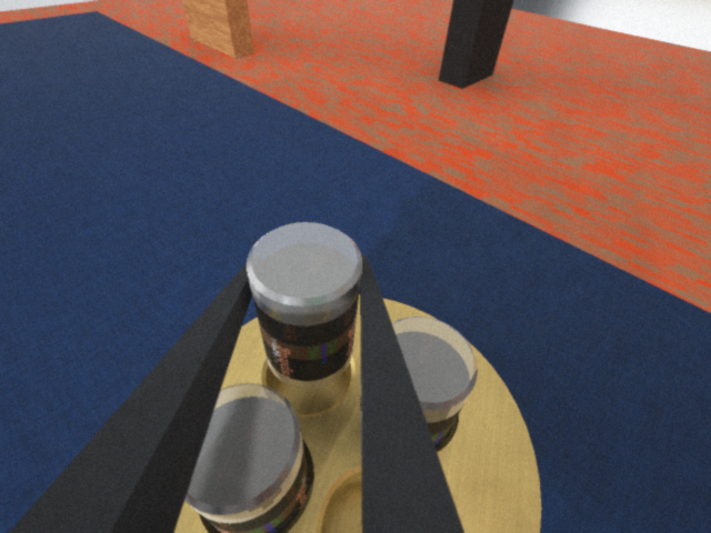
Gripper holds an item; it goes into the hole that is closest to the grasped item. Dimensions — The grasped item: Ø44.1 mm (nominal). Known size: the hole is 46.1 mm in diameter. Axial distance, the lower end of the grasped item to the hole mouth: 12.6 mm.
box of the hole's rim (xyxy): [265, 334, 351, 412]
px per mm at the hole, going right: 1.9
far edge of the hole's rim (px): (305, 334)
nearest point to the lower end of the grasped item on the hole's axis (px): (307, 358)
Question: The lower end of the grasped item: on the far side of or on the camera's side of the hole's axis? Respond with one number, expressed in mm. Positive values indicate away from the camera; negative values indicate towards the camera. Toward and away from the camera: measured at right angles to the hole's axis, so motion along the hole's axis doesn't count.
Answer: +4.4
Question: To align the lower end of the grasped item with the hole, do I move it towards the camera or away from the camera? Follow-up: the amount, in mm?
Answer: 4.4 mm towards
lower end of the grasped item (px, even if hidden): (310, 350)
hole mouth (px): (309, 370)
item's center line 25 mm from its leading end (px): (308, 323)
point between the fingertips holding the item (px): (310, 260)
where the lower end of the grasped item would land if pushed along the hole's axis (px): (311, 362)
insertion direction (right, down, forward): [-0.04, 0.70, 0.72]
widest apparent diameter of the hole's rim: 87 px
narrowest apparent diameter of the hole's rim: 77 px
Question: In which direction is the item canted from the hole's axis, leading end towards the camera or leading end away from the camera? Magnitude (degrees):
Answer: 2° away
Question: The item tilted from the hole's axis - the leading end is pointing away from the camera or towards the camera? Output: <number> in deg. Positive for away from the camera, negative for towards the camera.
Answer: +2
